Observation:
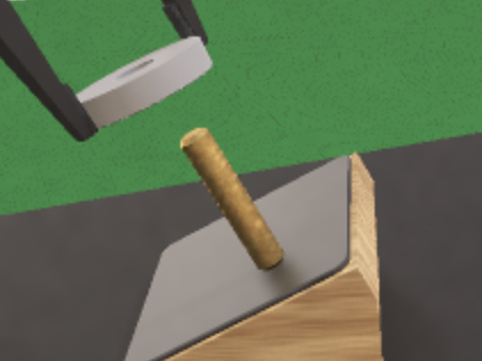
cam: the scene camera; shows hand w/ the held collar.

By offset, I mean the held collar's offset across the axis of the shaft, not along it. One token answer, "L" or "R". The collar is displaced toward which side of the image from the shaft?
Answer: L

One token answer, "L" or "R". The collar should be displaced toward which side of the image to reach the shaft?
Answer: R

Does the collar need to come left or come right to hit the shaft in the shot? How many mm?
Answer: Right, 5.6 mm

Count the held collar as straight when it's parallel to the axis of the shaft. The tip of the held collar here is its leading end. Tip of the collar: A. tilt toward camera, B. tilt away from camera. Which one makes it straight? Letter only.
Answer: B

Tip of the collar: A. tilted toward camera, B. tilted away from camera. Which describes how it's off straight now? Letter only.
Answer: A

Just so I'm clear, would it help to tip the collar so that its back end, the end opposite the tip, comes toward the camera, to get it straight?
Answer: Yes

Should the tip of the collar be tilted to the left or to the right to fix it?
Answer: The tip should be tilted to the right.

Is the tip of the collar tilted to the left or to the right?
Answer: The tip is tilted to the left.

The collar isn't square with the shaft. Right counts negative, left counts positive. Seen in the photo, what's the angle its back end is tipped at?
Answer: -4°
